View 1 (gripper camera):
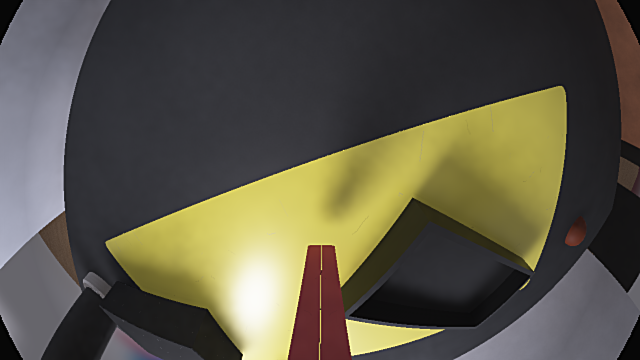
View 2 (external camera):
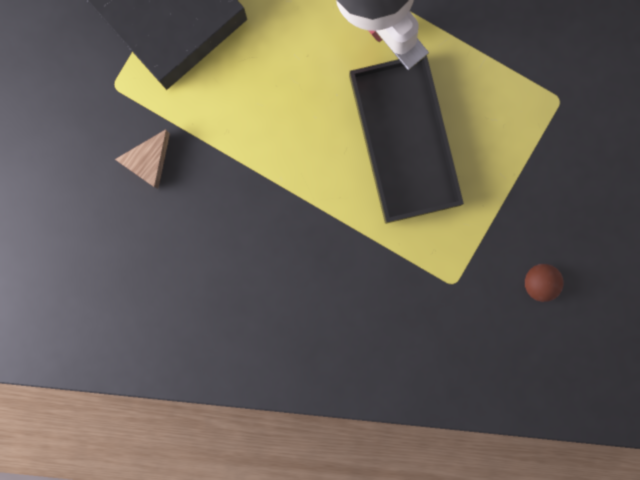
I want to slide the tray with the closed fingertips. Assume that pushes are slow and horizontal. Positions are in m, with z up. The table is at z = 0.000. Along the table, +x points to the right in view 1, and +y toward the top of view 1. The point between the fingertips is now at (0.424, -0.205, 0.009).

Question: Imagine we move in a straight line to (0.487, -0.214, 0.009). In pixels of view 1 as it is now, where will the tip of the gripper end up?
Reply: (434, 255)

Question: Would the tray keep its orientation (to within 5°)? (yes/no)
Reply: no

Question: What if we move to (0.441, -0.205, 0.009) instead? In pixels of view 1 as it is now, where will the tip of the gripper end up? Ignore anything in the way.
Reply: (355, 248)

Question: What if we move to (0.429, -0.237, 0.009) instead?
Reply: (329, 288)
